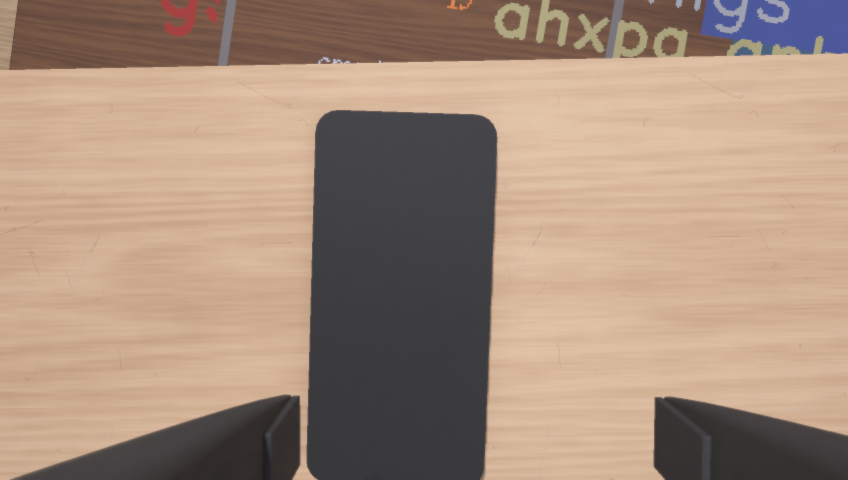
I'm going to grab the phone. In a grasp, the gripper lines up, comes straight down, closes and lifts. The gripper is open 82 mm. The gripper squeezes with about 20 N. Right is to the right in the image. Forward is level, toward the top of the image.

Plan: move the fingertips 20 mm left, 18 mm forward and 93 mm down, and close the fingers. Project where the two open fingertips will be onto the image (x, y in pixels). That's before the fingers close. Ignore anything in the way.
(303, 297) and (512, 297)

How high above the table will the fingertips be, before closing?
3 mm

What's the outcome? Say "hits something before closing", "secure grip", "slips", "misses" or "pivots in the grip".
secure grip
